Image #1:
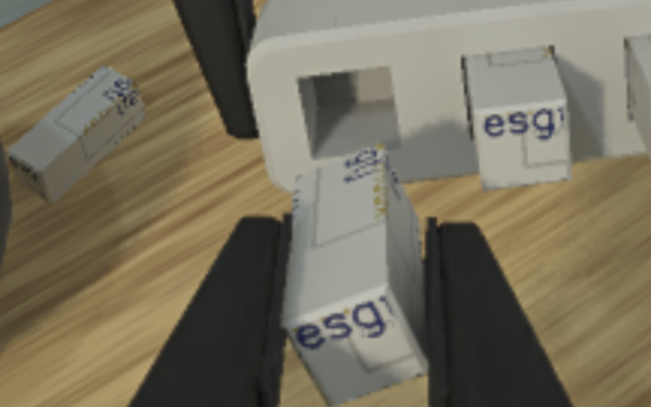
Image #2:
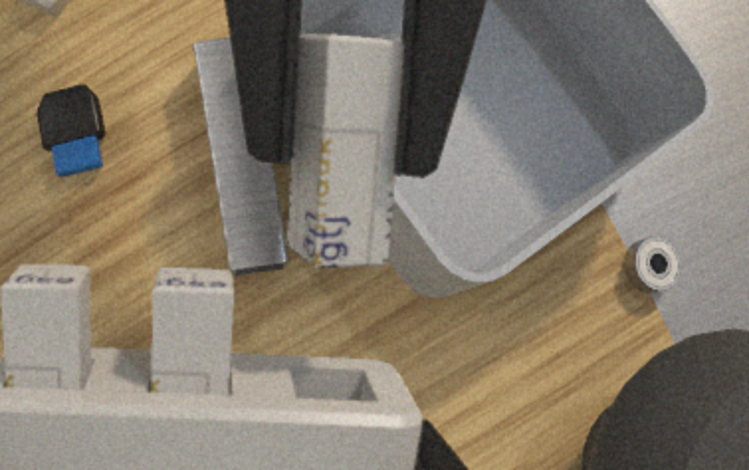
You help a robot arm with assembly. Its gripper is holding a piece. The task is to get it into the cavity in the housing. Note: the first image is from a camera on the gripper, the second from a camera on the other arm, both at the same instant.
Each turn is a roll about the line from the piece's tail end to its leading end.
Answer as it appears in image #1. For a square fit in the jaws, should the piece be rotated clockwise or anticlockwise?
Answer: Clockwise

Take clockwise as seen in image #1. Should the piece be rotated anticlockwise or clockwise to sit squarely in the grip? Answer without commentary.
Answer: Clockwise

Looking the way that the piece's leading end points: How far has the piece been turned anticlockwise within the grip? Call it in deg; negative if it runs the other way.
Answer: +25
